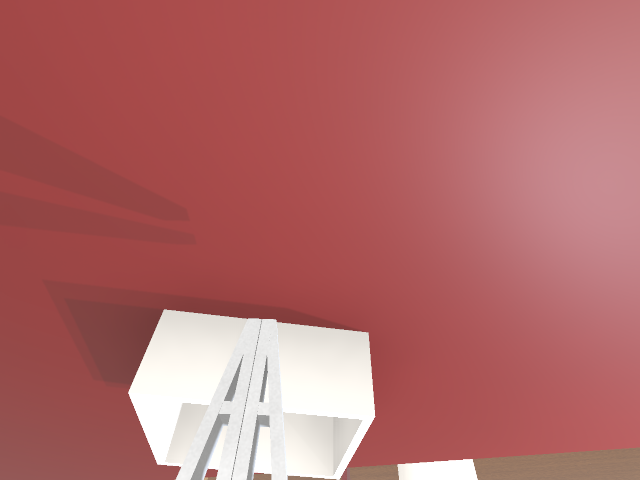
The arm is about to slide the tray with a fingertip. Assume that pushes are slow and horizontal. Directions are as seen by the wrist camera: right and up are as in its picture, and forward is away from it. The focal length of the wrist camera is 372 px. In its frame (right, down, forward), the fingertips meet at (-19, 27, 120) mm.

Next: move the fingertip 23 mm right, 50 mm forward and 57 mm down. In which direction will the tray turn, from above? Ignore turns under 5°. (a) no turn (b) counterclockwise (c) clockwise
c

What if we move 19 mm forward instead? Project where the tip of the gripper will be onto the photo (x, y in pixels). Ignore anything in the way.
(270, 312)

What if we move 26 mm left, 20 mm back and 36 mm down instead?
(153, 472)
